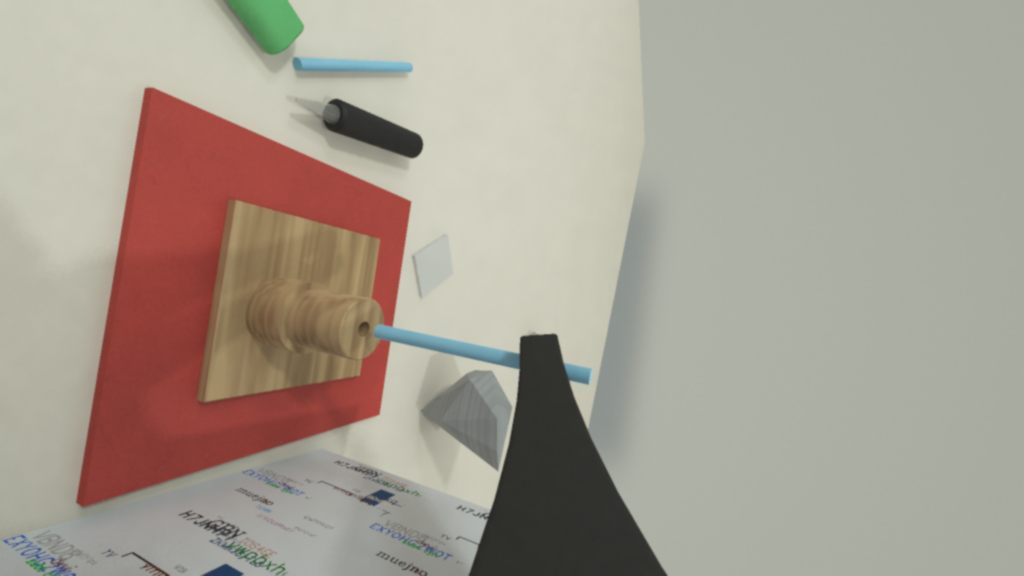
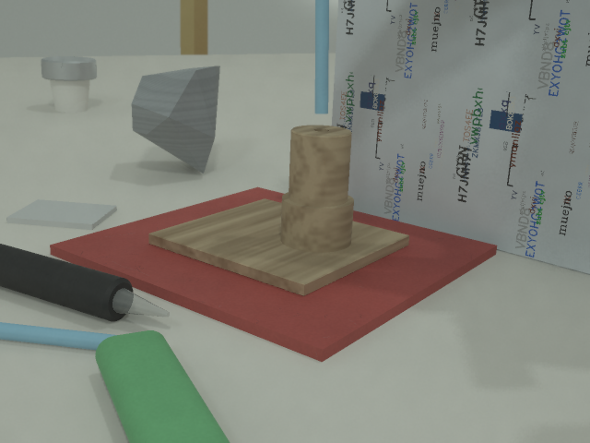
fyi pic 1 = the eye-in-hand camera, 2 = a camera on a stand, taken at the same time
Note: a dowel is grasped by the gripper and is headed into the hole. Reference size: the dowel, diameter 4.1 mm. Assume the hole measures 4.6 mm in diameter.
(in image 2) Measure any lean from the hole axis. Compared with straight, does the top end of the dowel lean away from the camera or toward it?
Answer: away
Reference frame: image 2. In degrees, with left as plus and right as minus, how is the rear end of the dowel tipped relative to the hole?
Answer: +3°
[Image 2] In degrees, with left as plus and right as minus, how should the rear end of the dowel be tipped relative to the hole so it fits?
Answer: -3°
